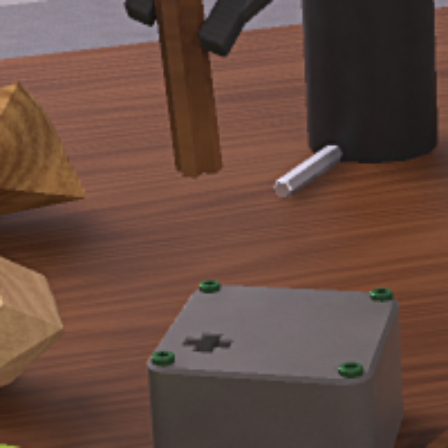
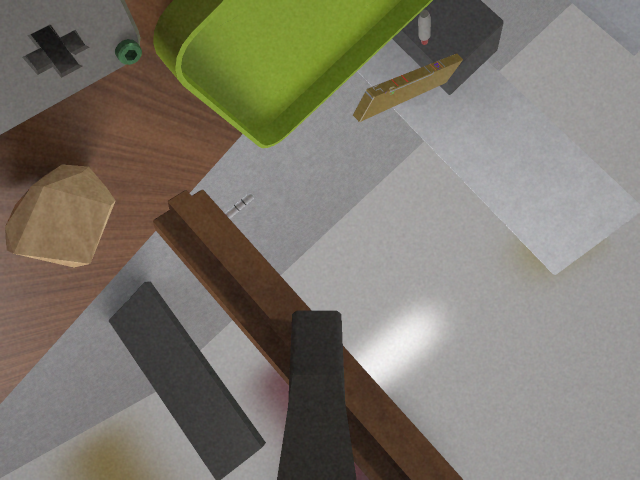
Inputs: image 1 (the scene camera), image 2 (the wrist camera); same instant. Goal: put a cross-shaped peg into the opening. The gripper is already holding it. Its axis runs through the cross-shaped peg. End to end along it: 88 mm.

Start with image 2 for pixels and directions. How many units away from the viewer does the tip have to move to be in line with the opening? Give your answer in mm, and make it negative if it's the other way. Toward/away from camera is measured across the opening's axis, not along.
+1
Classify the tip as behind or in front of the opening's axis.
In front
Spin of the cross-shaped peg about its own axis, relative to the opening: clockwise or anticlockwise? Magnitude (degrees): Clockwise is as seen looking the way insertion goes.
Clockwise, 11°
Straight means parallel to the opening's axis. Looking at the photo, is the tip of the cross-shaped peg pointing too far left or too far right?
It's pointing too far left.
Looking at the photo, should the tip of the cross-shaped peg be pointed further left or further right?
It should be pointed further right.
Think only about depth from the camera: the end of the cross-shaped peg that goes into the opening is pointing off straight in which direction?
Toward the camera
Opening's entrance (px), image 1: [208, 342]
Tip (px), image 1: [199, 170]
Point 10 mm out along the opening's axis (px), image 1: [205, 310]
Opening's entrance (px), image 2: [57, 51]
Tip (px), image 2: [178, 208]
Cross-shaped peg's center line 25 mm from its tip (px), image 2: [252, 292]
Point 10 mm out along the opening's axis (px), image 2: [78, 79]
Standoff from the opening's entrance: 53 mm
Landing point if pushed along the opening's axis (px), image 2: [56, 49]
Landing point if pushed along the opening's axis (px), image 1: [210, 343]
